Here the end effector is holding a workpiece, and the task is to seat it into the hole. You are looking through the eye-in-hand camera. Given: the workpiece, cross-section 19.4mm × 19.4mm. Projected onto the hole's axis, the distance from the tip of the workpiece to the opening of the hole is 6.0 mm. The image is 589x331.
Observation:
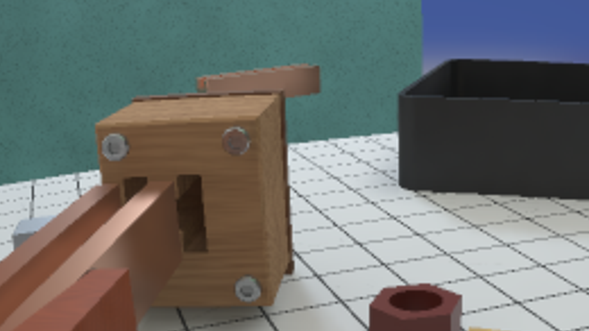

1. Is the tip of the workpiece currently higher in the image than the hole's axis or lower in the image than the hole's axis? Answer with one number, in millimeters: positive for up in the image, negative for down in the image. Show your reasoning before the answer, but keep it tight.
Tip at (140, 221), hole at (165, 215)
Gap along the axis ≈ 6.0 mm
Pushed straight in, it lands at (147, 213)
Its miss has a component of 2.3 px up in the image
Scale that way ≈ 3.96 px/mm
Offset = 2.3 / 3.96 = 0.6 mm
=> 0.6
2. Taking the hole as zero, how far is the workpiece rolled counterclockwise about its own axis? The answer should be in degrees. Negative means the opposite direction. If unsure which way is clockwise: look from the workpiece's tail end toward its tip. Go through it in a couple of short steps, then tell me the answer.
Across its tip, its midline runs from (136, 186) to (144, 254)
Matched to the hole, that would run from (136, 186) to (144, 254)
So it's rolled about 0°
=> 0
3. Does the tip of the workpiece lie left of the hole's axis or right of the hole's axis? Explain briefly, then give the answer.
Tip at (140, 221), hole at (165, 215)
Gap along the axis ≈ 6.0 mm
Pushed straight in, it lands at (147, 213)
Its miss has a component of 17.4 px left
Scale that way ≈ 3.88 px/mm
Offset = 17.4 / 3.88 = 4.5 mm
=> left
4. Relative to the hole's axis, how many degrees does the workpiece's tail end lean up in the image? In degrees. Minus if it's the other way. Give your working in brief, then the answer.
Tip at (140, 221)
20 mm back along its center line: (113, 249)
If it were straight, that would be at (113, 249)
The difference has a component of 0.0 px up in the image
At about 4.44 px/mm, that's 0.0 / 4.44 = 0.0 mm
Its tail end leans asin(0.0 / 20) = 0° that way
=> 0
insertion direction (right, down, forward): [-0.02, -0.40, 0.92]
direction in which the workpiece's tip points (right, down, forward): [-0.02, -0.40, 0.92]
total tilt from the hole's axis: 0 degrees
